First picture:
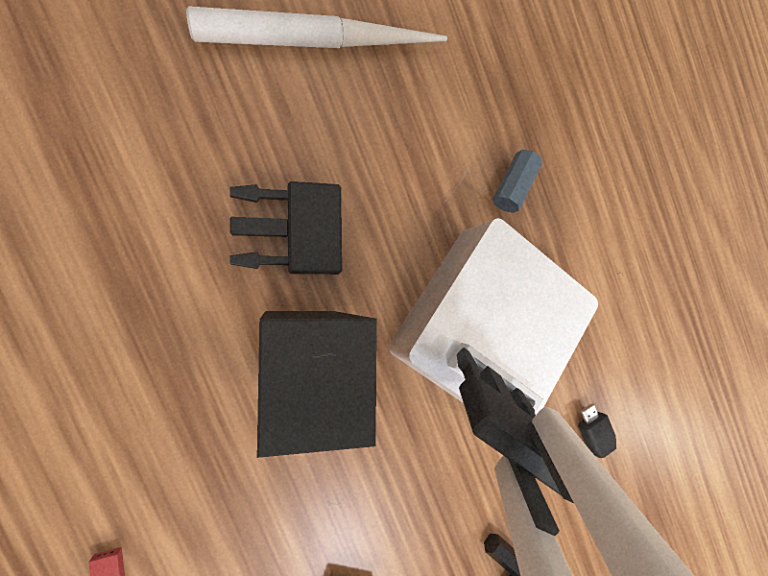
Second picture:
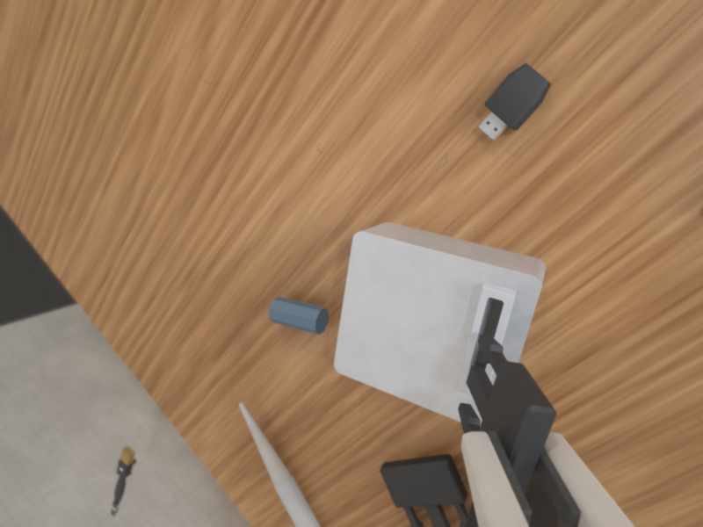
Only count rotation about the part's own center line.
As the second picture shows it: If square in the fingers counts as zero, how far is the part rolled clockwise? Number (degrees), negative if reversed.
9.6
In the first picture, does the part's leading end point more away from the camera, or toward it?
Away
